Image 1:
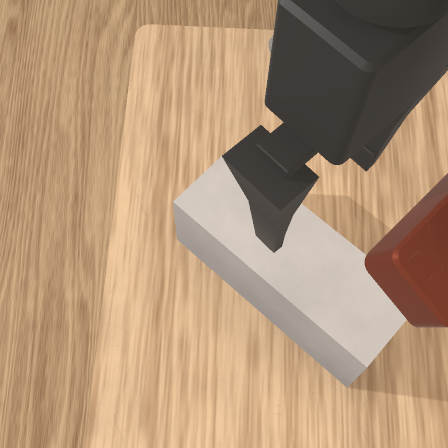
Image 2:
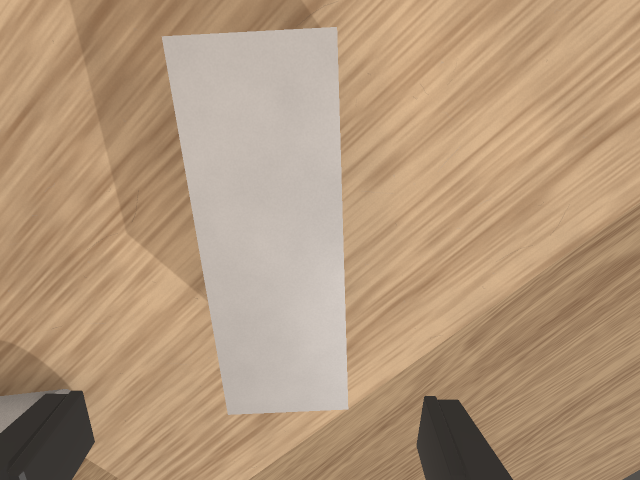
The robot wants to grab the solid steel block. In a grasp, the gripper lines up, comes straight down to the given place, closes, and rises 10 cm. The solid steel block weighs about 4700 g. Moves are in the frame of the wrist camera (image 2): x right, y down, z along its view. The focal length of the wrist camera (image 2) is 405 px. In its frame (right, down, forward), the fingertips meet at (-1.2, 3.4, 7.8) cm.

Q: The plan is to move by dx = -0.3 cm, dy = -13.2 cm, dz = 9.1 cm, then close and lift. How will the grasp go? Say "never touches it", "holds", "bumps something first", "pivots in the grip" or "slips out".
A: never touches it

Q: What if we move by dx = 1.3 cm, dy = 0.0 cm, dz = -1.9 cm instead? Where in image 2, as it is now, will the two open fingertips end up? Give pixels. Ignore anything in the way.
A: (108, 472) and (540, 477)

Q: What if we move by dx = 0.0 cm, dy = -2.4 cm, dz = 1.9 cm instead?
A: (136, 280) and (399, 285)

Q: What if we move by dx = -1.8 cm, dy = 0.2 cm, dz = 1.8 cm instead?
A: (60, 389) and (327, 393)

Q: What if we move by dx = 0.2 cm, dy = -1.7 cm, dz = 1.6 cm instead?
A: (140, 310) and (411, 316)

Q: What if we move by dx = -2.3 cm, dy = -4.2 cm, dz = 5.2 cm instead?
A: (109, 211) and (307, 216)

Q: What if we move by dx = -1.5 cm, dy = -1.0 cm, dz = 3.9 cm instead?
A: (114, 322) and (333, 326)
